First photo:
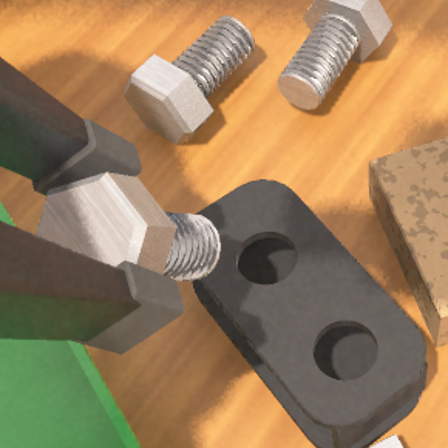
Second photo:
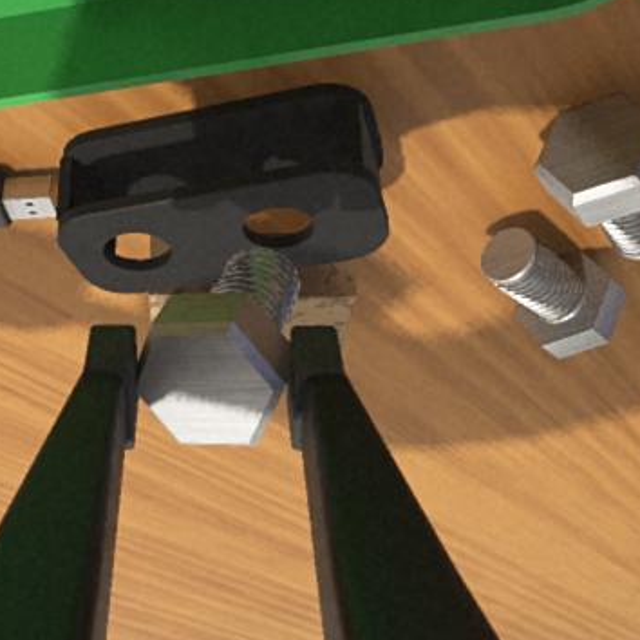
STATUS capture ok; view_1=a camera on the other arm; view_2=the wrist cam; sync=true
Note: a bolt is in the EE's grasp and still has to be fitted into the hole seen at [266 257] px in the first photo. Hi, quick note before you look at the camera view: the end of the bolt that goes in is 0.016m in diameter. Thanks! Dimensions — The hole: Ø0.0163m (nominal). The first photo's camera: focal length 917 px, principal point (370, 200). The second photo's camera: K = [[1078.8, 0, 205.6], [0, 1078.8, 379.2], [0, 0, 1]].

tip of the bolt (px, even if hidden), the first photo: (193, 247)
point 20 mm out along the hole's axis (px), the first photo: (259, 217)
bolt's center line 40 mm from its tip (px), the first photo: (84, 242)
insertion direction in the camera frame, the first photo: [0.00, 0.54, 0.84]
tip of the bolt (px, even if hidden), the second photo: (262, 280)
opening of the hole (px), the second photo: (278, 228)
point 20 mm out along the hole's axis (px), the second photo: (280, 306)
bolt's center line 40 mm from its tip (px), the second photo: (204, 387)
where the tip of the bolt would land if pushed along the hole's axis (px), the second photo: (260, 182)
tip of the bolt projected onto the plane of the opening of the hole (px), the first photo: (208, 294)
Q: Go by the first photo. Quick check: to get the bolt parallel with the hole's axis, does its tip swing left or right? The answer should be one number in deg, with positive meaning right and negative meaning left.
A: -27.8
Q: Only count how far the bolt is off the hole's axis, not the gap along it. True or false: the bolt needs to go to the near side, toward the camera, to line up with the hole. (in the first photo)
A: False
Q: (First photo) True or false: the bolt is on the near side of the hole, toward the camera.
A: True
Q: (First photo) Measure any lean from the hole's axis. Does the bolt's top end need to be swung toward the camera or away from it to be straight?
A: The top end needs to be swung away from the camera.
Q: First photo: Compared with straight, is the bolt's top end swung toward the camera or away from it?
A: The top end is swung toward the camera.
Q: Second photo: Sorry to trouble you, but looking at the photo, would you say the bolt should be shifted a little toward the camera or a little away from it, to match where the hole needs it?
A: away
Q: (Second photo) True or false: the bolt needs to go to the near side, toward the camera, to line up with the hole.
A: False
